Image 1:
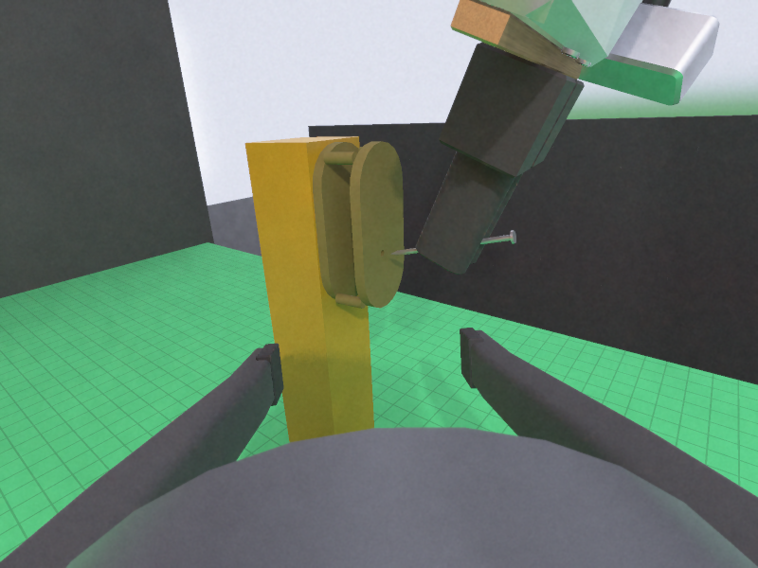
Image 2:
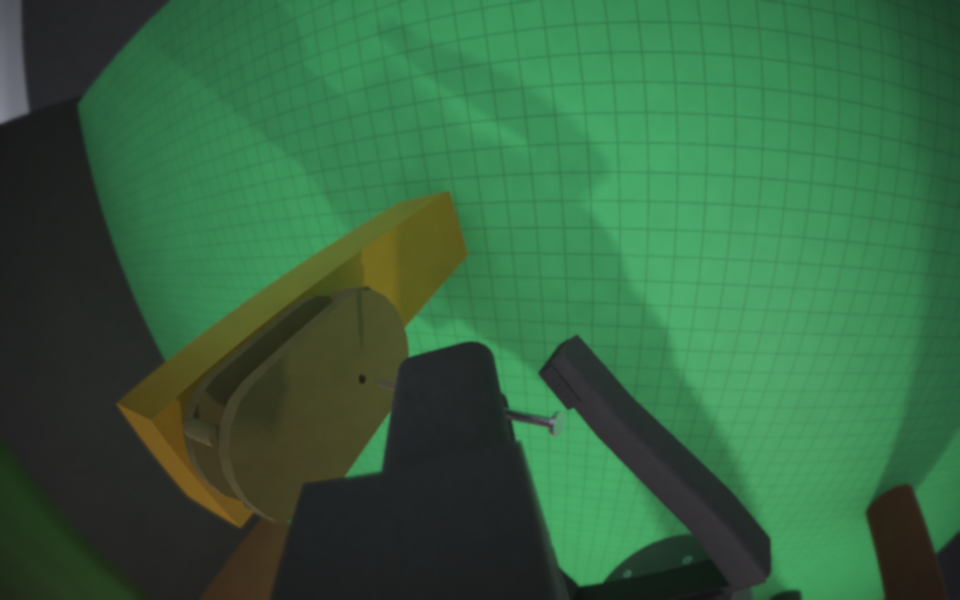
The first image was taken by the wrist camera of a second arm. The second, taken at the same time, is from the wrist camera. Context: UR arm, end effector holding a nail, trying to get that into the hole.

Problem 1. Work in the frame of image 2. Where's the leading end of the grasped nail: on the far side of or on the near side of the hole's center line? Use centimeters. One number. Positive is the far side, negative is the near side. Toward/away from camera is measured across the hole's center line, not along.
-0.01

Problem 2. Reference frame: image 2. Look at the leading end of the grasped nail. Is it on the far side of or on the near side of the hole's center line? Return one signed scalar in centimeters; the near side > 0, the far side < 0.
0.01

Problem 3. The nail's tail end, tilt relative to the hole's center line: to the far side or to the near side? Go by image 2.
near side

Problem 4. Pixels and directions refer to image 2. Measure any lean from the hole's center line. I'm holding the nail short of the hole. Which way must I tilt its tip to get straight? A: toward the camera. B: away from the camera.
A

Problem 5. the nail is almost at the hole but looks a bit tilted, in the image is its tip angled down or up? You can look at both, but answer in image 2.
its tip is angled up.

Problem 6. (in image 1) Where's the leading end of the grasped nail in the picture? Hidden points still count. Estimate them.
(391, 253)

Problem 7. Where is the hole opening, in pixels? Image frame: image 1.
(382, 253)

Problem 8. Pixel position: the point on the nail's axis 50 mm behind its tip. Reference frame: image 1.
(501, 238)

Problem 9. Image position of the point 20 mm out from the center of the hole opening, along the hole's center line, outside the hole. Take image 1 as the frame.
(422, 258)

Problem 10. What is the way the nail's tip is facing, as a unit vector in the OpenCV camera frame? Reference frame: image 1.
[-0.83, 0.08, 0.55]

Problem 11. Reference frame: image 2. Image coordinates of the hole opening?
(362, 378)

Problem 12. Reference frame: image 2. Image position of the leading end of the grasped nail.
(374, 380)

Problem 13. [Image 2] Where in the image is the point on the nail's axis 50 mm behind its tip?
(537, 419)

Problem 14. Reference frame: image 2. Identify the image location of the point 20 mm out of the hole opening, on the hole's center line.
(421, 380)

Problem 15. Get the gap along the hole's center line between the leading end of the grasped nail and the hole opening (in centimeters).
0.46 cm

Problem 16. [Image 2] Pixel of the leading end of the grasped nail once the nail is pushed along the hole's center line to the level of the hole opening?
(362, 380)

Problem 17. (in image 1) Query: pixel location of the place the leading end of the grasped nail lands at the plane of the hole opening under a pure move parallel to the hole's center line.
(382, 252)
